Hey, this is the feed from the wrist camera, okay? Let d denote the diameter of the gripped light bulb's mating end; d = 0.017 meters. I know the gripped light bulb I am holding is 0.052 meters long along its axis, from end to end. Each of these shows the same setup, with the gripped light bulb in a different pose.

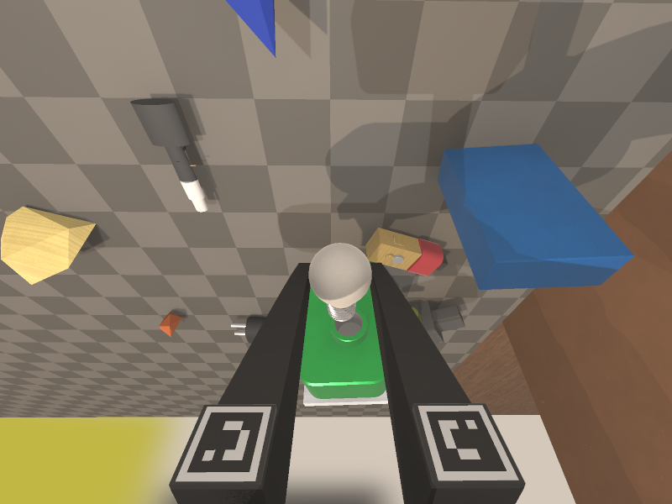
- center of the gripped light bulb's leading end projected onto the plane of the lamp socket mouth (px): (343, 318)

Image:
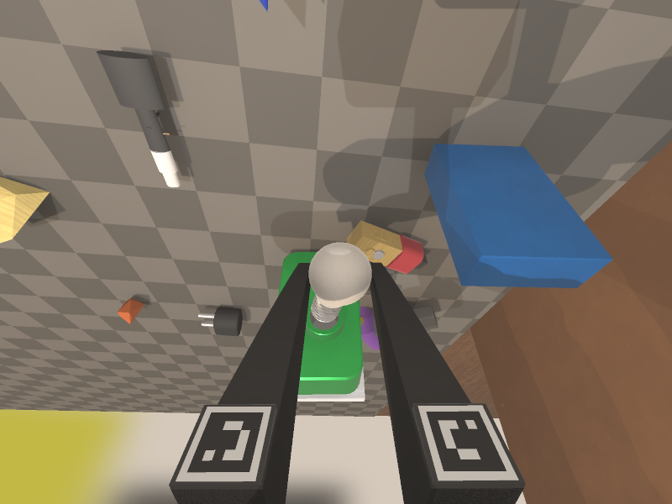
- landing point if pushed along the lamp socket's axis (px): (324, 312)

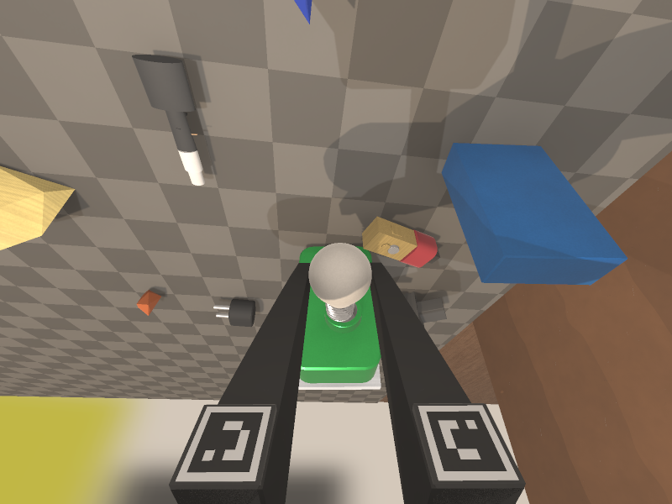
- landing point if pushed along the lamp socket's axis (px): (339, 313)

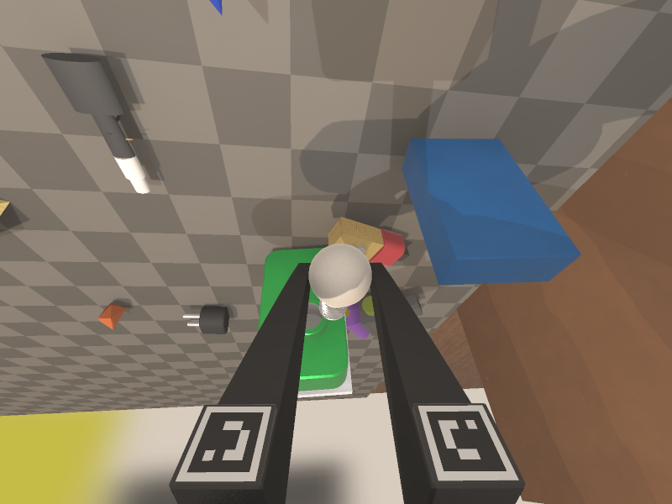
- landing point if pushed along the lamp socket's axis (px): (332, 309)

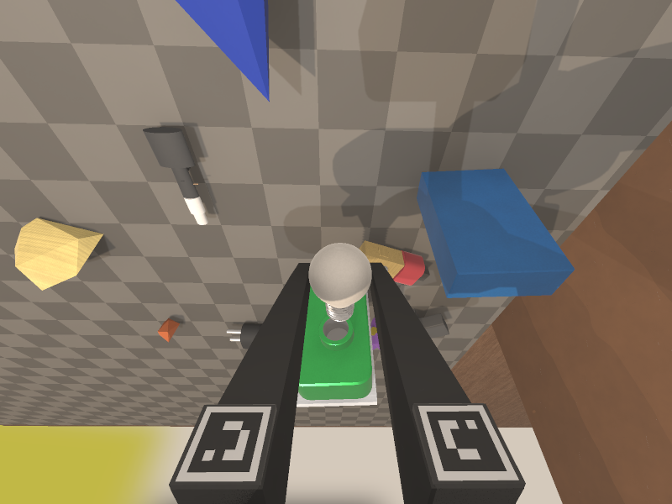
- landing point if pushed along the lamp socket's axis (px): (343, 330)

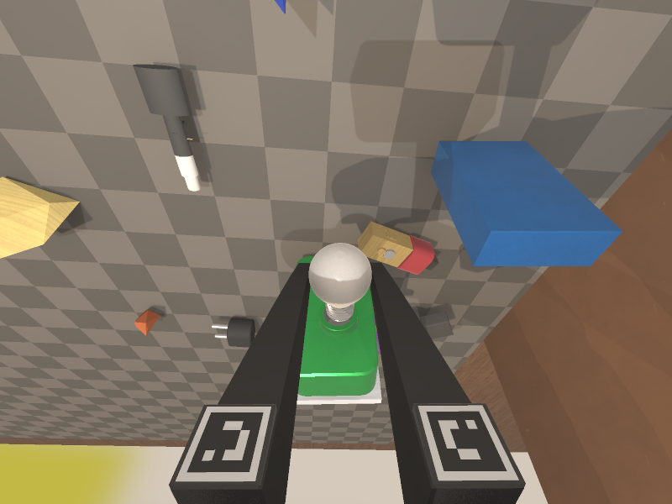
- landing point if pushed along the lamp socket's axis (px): (340, 311)

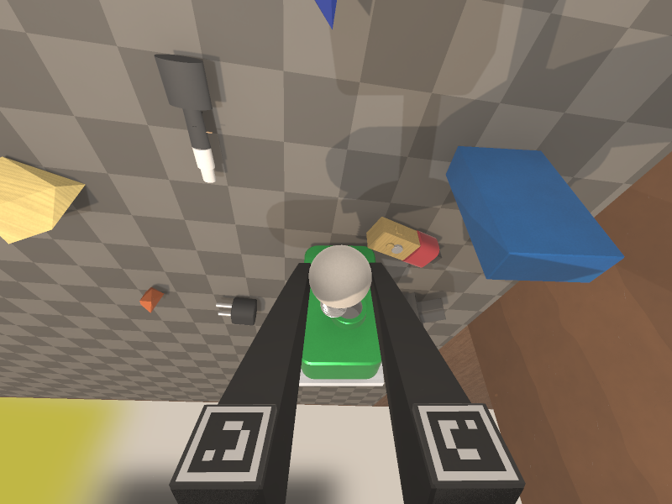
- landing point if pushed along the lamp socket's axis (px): (333, 310)

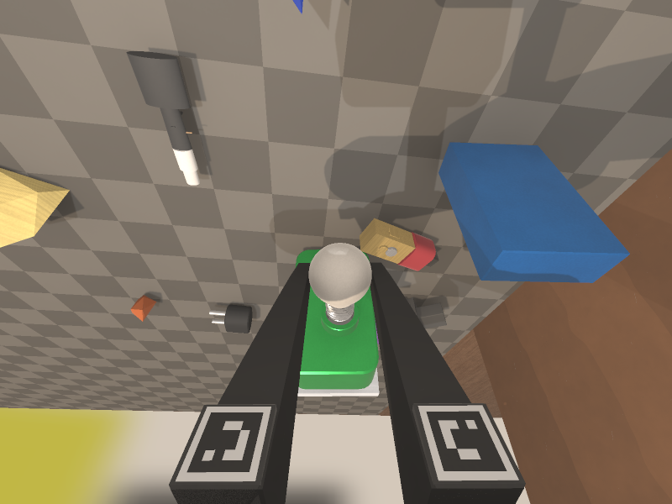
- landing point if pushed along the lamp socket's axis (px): (339, 311)
